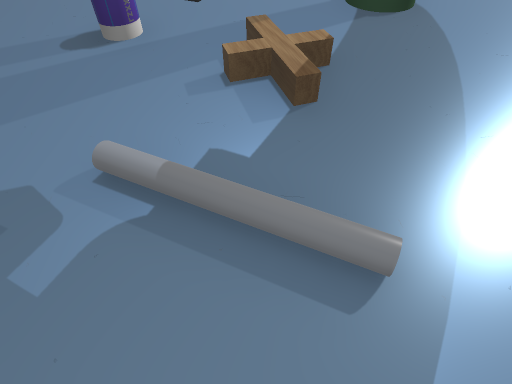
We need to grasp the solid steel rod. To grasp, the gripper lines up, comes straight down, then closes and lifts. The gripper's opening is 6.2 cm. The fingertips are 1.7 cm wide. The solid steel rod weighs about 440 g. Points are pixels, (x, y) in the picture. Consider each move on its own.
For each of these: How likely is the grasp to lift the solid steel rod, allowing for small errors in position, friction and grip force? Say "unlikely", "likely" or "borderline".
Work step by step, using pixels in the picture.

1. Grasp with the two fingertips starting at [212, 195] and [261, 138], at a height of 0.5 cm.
Way in: a finger hits the solid steel rod at [221, 184].
Answer: unlikely

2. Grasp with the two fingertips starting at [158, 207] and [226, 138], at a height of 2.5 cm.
Way in: clear.
Between the pads: nothing. They close 0.5 cm short of it.
Answer: unlikely

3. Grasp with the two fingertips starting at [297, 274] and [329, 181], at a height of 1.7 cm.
Way in: clear.
The fingers overlap it by 0.3 cm from their tips.
They meet a corner or a slope.
That's too steep for friction to hold.
Answer: unlikely

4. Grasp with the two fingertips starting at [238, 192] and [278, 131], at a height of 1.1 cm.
Way in: a finger hits the solid steel rod at [220, 183].
Answer: unlikely

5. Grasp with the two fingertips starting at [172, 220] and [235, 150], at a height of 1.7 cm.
Way in: clear.
The fingers overlap it by 0.3 cm from their tips.
They meet a corner or a slope.
That's too steep for friction to hold.
Answer: unlikely
